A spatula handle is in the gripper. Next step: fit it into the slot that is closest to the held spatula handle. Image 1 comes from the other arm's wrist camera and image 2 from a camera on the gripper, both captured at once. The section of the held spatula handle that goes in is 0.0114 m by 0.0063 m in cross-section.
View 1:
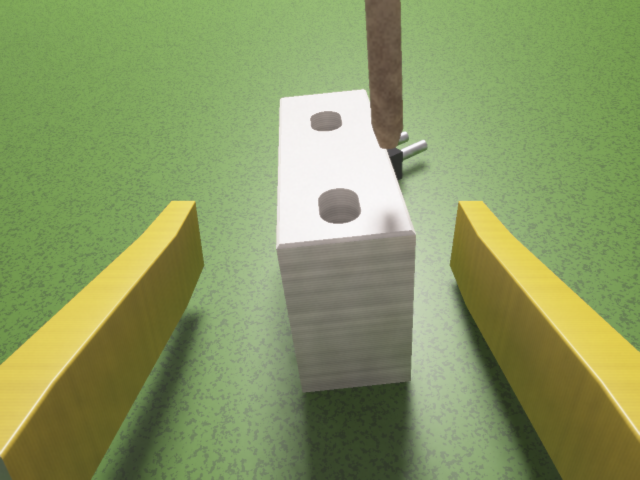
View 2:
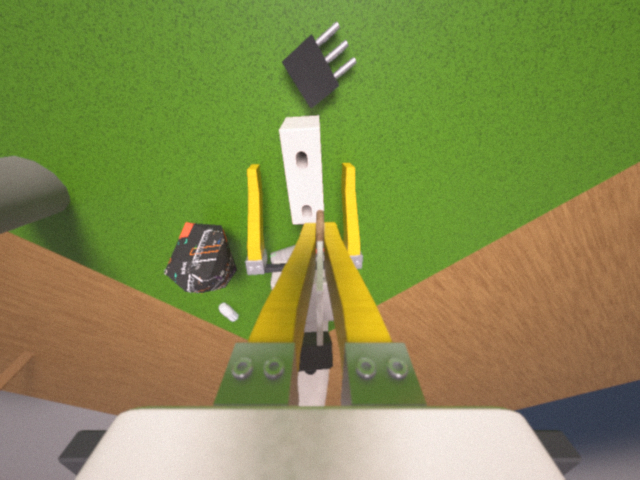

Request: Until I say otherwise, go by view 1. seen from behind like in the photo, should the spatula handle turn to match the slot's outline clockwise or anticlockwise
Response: anticlockwise
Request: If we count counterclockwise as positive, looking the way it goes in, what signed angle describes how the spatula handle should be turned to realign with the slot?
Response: 3°
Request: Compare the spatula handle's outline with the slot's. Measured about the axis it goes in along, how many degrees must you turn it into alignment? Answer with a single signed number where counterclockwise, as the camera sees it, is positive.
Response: +3 degrees
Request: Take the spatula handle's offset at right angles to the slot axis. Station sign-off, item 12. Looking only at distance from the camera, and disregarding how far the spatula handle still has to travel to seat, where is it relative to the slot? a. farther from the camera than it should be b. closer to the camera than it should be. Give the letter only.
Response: a
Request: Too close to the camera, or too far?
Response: Too far.
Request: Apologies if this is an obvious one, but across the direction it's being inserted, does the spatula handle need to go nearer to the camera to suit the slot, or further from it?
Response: nearer
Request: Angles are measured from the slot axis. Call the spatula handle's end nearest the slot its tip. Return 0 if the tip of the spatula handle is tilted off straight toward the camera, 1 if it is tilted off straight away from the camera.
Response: 0
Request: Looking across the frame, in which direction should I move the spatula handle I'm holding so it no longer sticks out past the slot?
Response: To the left.
